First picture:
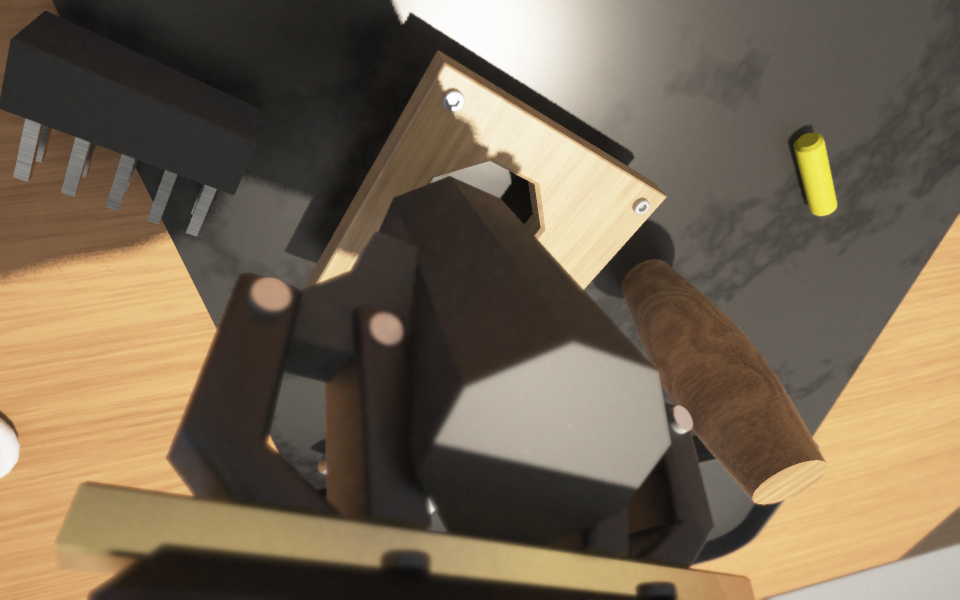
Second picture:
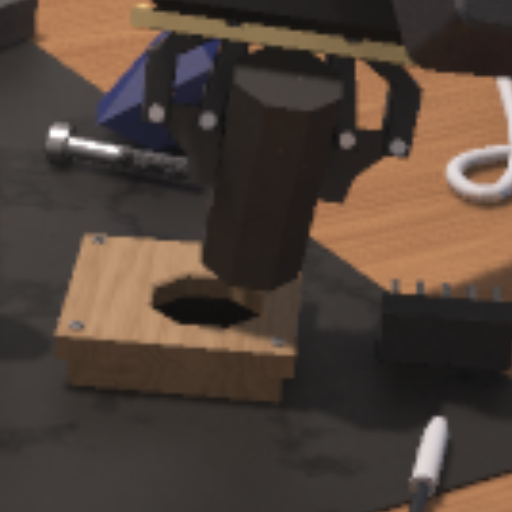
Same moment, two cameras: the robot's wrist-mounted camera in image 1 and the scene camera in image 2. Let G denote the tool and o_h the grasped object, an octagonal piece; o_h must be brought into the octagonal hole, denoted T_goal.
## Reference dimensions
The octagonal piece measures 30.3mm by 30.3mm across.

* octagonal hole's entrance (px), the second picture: (206, 299)
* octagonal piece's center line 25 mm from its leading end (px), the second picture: (264, 192)
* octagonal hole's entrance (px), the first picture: (476, 227)
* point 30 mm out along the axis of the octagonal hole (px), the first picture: (507, 306)
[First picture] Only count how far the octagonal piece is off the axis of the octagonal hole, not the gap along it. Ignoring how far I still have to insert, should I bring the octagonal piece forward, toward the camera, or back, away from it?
I should bring it back.
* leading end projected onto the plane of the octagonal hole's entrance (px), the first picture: (433, 211)
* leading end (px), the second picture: (250, 257)
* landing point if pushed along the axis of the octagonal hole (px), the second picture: (247, 301)
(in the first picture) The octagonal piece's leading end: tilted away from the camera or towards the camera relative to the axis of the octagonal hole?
away
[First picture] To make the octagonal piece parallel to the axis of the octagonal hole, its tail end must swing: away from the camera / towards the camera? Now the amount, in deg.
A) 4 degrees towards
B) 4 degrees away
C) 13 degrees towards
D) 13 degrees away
D
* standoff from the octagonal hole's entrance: 15.2 mm
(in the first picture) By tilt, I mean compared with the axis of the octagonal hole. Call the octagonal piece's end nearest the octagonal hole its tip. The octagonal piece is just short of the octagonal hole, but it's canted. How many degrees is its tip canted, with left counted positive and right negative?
+5°
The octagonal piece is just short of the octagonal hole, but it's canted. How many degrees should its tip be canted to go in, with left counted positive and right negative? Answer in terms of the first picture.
-5°
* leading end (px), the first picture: (445, 248)
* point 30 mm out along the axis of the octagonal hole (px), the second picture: (212, 210)
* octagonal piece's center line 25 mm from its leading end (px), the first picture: (471, 300)
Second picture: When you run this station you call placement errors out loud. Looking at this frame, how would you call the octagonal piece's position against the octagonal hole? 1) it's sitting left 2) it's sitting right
2
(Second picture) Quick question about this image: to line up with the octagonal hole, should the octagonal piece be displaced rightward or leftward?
It should be displaced leftward.
